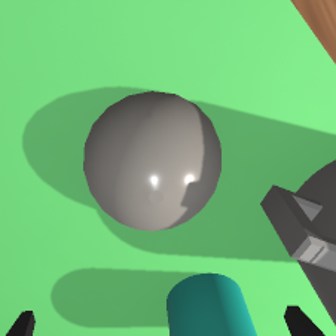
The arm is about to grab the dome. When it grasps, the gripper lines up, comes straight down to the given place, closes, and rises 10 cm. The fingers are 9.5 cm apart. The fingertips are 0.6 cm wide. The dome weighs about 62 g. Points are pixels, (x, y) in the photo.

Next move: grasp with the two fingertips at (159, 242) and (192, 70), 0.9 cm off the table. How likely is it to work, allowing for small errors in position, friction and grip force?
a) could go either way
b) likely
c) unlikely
a
